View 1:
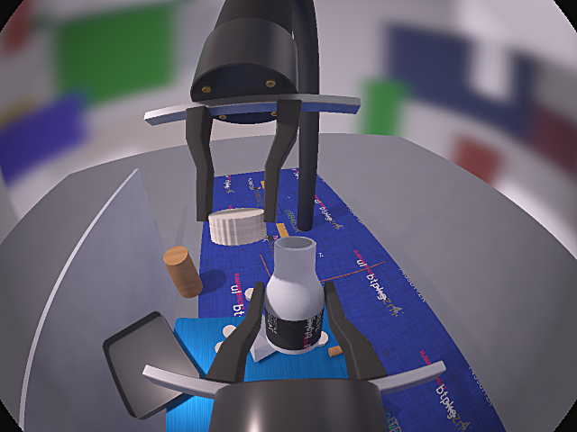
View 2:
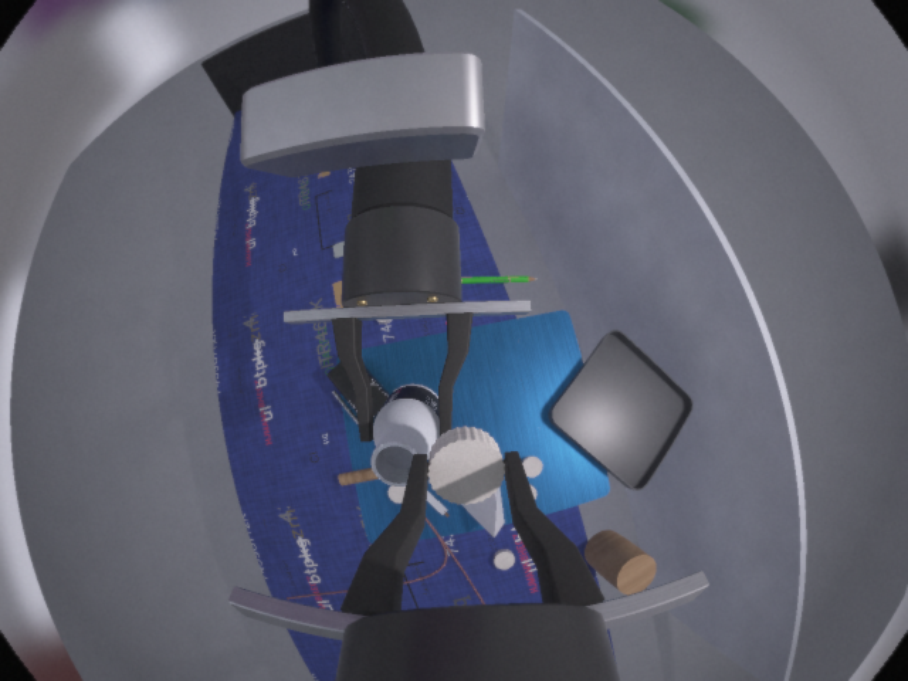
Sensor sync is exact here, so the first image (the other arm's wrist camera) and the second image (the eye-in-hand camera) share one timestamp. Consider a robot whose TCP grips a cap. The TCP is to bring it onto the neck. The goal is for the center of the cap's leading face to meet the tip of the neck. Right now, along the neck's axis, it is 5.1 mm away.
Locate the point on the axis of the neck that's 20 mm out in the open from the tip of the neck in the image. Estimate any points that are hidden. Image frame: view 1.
(295, 205)
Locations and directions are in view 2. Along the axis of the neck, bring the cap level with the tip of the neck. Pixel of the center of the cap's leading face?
(464, 453)
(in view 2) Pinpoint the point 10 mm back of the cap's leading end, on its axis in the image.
(466, 470)
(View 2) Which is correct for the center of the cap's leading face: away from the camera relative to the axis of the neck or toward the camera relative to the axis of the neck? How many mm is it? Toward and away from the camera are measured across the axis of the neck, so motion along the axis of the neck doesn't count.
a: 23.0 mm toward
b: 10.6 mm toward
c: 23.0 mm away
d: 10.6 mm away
b
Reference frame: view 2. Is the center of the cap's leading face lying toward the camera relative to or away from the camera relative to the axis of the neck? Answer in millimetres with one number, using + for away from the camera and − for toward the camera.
-10.6
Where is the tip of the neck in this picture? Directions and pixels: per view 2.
(396, 465)
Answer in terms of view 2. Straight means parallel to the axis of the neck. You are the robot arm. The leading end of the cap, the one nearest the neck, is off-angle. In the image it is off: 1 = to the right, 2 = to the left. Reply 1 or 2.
2
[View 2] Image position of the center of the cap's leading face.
(464, 458)
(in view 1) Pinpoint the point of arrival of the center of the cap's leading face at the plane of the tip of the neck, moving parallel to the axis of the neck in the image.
(239, 245)
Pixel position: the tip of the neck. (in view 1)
(294, 242)
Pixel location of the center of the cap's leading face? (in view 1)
(238, 236)
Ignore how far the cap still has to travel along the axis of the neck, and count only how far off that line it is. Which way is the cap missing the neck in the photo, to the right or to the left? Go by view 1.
It's missing it to the left.
